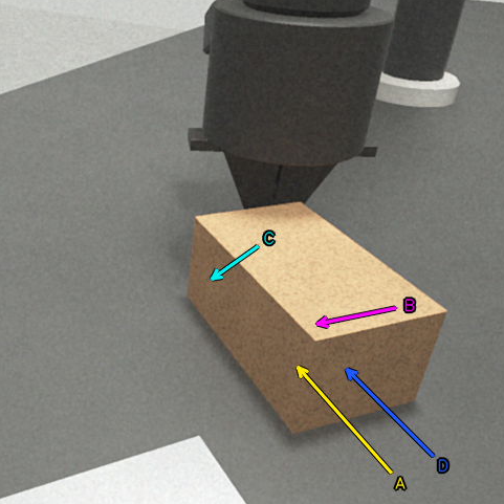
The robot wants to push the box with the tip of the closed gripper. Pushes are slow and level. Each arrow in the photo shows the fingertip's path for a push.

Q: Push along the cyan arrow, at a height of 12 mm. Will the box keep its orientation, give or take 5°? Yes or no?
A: No
